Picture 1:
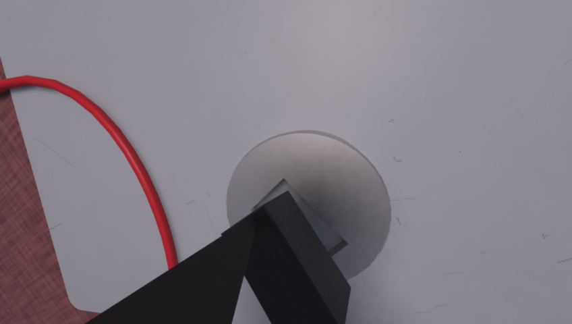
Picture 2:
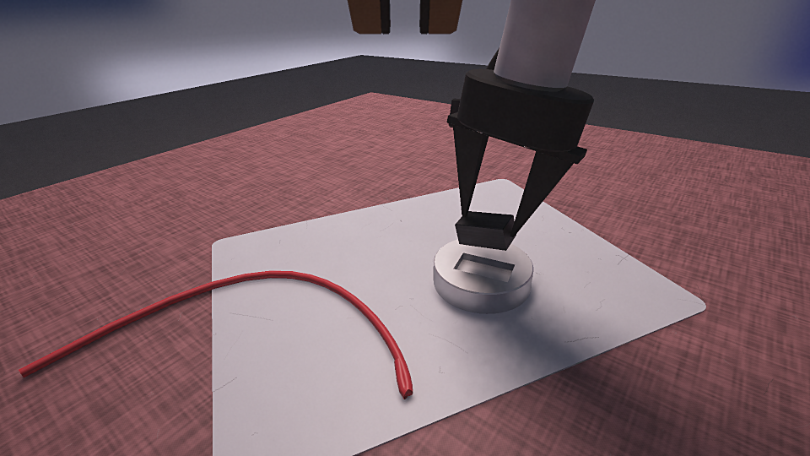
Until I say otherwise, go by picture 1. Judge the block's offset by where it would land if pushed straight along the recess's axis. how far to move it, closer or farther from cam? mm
farther, 4 mm
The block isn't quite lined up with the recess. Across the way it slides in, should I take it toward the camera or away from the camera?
away
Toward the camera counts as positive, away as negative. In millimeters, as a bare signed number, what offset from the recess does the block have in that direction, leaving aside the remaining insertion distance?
4
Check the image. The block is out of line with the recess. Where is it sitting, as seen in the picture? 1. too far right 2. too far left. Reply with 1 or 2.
1
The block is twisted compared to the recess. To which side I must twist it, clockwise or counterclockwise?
Counterclockwise
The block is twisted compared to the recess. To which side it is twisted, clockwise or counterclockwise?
Clockwise
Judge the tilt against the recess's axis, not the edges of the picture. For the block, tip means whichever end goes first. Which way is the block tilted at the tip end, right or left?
Right
